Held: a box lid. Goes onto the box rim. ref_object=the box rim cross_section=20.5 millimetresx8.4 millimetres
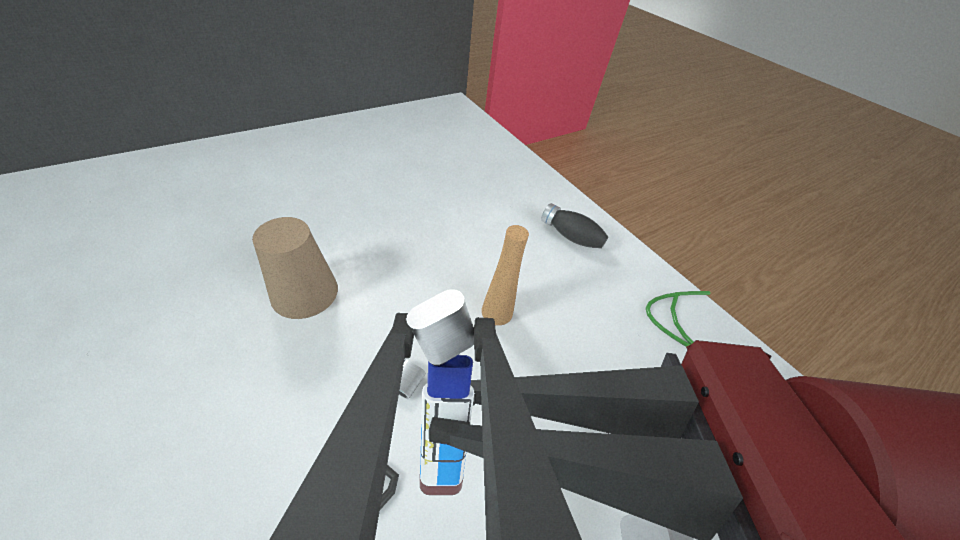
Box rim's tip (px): (450, 361)
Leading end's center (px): (451, 345)
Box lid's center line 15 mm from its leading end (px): (442, 325)
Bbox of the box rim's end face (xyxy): [428, 354, 473, 368]
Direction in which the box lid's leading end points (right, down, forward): [0.21, 0.71, 0.67]
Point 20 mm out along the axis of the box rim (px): (453, 327)
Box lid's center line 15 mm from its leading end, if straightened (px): (453, 319)
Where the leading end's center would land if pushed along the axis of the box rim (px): (450, 357)
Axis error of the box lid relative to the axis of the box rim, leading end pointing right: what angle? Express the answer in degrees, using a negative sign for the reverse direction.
17
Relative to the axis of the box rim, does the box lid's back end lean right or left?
Left
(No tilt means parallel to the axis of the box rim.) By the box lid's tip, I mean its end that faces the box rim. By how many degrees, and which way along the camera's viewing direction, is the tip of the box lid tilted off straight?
13° away from the camera
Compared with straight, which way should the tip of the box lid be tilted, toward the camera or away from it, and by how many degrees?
Toward the camera, 13°
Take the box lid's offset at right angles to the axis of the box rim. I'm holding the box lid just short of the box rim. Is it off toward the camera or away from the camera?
It's off away from the camera.
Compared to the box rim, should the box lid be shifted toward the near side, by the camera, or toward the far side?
Toward the near side, 2.0 mm.
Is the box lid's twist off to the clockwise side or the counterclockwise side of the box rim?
counterclockwise
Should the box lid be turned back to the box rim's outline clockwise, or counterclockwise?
clockwise
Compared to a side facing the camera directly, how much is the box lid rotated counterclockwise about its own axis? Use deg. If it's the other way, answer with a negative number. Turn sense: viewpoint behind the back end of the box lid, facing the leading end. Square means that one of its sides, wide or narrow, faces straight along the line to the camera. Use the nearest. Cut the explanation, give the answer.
5
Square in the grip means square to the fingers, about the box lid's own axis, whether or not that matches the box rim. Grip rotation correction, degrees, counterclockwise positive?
-27°
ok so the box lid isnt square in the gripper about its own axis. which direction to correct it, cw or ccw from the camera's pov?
cw
